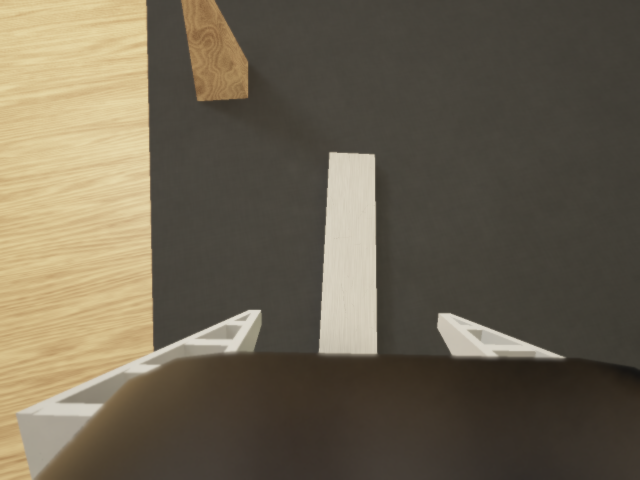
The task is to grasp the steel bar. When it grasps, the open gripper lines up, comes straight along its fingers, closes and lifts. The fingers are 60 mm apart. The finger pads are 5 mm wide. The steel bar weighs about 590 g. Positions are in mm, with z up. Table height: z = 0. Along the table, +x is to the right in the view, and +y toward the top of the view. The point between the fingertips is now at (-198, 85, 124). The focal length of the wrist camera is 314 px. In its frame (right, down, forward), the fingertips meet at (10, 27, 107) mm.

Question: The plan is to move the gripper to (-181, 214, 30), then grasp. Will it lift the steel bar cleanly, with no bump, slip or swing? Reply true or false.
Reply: false

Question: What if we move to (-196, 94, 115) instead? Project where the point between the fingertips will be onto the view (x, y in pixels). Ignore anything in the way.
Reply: (352, 297)

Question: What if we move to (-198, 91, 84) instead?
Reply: (341, 318)
